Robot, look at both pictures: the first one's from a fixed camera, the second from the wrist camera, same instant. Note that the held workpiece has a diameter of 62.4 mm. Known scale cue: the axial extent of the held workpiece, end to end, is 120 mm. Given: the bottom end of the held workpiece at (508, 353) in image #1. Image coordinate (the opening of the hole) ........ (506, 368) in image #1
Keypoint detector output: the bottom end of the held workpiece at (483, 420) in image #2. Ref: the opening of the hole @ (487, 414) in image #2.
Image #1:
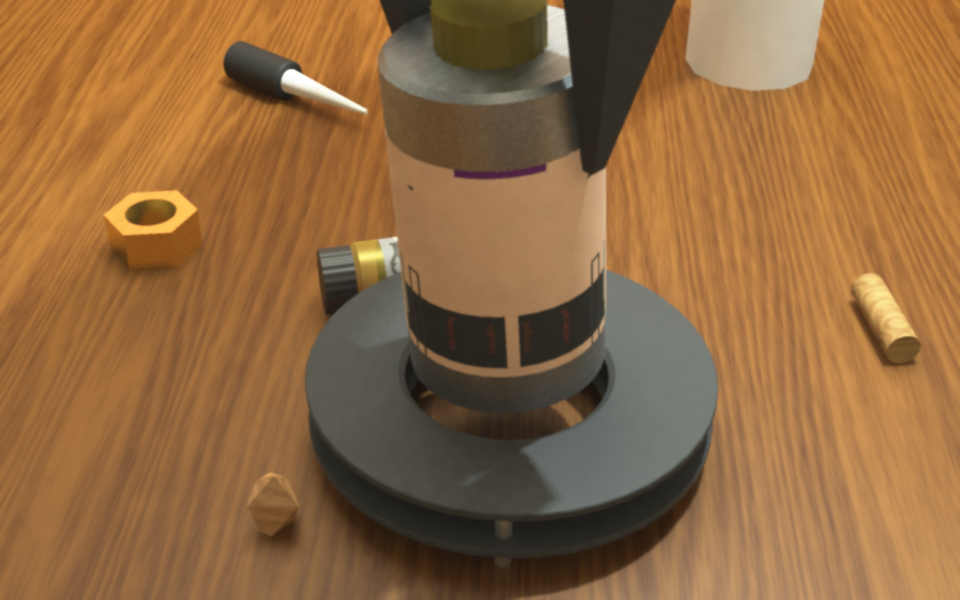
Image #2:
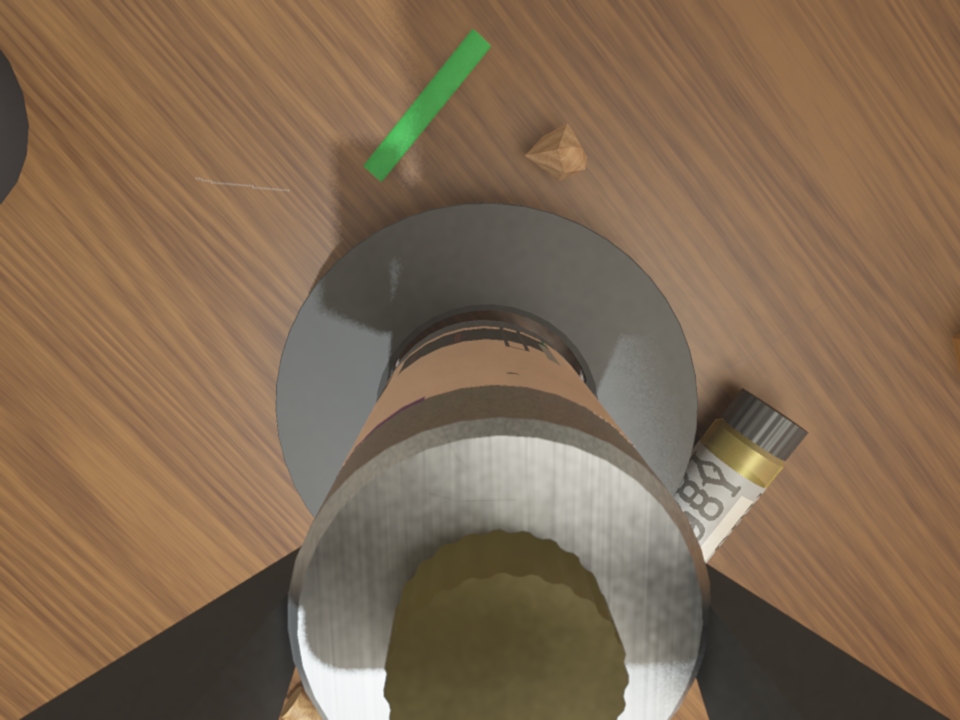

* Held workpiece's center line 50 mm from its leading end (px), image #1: (500, 223)
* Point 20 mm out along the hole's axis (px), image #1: (508, 319)
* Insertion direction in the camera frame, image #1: [-0.01, 0.81, 0.59]
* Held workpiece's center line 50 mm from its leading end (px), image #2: (488, 480)
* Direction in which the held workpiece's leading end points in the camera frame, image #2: [-0.03, -0.19, 0.98]
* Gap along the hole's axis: 7.1 mm
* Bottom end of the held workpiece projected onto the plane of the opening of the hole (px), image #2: (483, 412)
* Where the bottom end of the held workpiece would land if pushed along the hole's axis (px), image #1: (507, 370)
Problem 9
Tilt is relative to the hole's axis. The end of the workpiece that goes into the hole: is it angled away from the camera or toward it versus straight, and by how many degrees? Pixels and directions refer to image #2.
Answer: Away from the camera, 2.9°
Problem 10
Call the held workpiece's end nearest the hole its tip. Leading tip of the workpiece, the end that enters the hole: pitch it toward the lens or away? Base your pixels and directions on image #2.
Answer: Toward the lens
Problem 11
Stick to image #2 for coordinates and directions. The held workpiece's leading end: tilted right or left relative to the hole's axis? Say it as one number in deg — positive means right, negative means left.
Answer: -2.3
